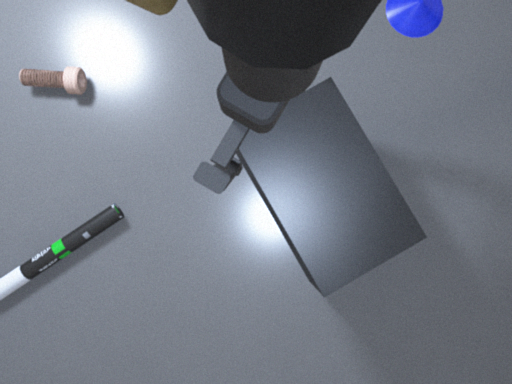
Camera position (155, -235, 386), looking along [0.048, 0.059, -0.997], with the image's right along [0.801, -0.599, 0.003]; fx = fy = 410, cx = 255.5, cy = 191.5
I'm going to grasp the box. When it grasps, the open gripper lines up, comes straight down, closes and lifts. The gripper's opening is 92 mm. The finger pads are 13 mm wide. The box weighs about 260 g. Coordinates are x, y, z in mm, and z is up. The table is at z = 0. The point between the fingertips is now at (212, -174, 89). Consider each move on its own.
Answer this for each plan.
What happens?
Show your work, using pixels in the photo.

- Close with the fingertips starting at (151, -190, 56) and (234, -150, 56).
Open fingertips: (217, 181) and (269, 83)
Their height above the table: 56 mm
Way in: clear.
The fingers overlap it by 28 mm from their tips.
They meet a corner or a slope.
That's too steep for friction to hold.
Answer: It slips out as the fingers close.

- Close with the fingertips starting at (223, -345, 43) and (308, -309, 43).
Open fingertips: (400, 281) and (451, 185)
Their height above the table: 43 mm
Way in: clear.
Between the pads: nothing. They close 6 mm to the side of it.
Answer: The fingers miss it, and close on air.
